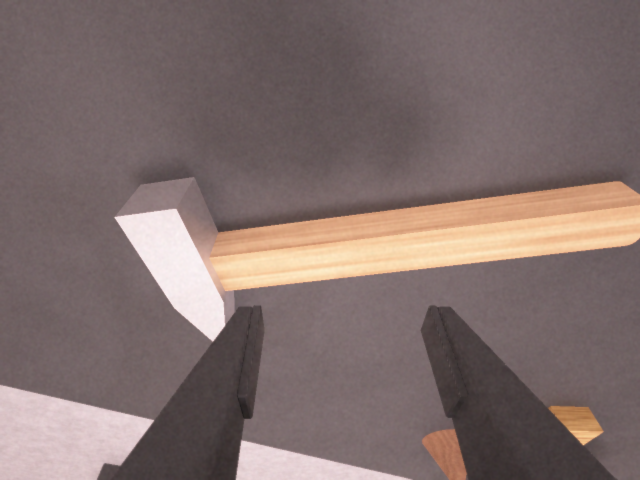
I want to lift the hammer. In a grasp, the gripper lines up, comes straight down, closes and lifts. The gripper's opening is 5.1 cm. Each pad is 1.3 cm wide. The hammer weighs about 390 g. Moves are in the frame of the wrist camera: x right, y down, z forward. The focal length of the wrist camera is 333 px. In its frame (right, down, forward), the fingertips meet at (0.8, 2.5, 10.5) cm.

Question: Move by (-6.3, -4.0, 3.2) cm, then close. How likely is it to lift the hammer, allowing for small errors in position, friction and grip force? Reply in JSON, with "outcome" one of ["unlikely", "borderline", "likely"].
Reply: {"outcome": "likely"}

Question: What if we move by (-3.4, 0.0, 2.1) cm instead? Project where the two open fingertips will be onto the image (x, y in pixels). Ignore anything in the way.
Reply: (183, 304) and (318, 304)

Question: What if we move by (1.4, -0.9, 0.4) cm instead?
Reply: (309, 287) and (463, 288)
